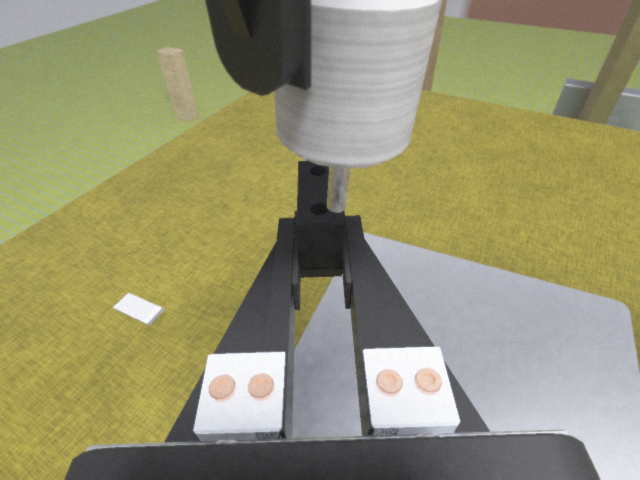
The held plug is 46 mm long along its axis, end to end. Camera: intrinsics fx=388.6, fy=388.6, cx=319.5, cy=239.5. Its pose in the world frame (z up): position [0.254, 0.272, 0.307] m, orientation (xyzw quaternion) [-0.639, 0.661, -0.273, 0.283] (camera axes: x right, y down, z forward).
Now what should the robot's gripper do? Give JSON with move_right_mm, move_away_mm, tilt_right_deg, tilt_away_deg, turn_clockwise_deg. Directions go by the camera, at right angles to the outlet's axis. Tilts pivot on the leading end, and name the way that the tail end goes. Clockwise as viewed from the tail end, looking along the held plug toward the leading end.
{"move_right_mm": -5.3, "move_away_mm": 18.1, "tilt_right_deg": -3, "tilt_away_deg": 1, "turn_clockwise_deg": -6}
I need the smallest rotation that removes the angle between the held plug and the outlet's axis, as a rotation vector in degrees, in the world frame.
[-3, 1, 0]
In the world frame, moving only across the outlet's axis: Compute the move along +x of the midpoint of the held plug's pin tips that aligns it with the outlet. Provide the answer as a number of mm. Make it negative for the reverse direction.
+18.2
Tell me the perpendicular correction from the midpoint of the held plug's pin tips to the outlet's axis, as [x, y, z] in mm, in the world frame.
[18.2, 4.8, 0.3]
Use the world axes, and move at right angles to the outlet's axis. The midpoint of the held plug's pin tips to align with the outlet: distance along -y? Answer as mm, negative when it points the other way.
-4.8
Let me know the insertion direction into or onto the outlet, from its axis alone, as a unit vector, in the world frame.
[0.02, 0.00, -1.00]
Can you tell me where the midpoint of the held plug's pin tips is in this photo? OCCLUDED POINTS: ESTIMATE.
(338, 182)
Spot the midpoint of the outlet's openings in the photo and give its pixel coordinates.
(318, 188)
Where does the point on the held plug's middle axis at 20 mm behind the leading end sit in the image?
(344, 104)
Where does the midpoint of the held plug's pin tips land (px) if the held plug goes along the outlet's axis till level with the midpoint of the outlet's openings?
(337, 228)
